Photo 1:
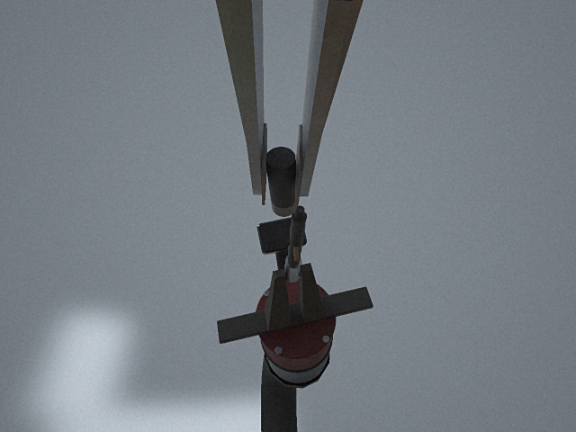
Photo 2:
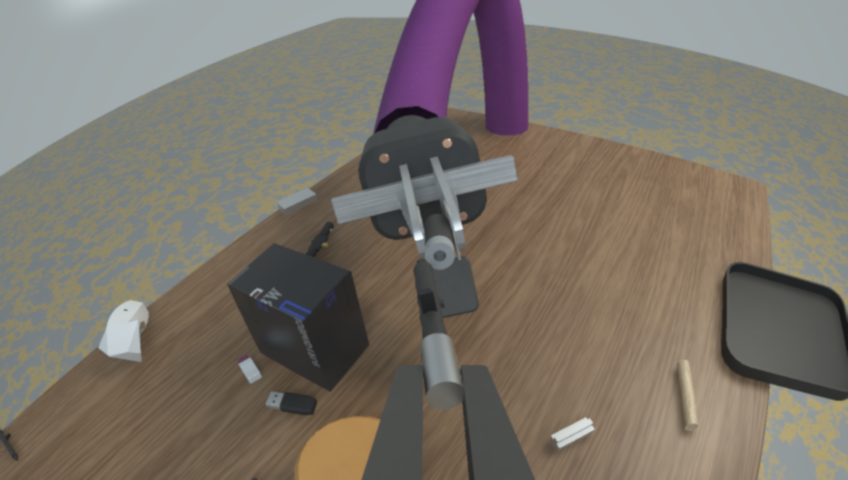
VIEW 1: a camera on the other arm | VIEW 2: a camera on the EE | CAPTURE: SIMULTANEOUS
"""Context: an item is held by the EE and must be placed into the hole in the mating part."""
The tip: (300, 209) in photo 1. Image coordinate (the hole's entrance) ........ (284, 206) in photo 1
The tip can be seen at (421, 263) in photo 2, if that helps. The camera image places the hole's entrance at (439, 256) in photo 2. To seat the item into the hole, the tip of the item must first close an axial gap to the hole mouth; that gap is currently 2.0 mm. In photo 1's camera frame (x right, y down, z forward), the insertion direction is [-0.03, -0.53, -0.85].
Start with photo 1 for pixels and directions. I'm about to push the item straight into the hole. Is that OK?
No. Tilt the item's back end 5 degrees right, pivoting on its tip. Shift the item 6 mm left. Then slide it straight in.
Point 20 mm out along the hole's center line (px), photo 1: (286, 230)
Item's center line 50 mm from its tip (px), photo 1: (293, 263)
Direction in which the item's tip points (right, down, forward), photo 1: [0.04, -0.55, -0.83]
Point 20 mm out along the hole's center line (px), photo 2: (442, 284)
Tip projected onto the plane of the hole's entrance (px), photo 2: (421, 260)
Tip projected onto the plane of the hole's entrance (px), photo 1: (300, 206)
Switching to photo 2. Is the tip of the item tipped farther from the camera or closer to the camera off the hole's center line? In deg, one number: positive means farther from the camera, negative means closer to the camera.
-1
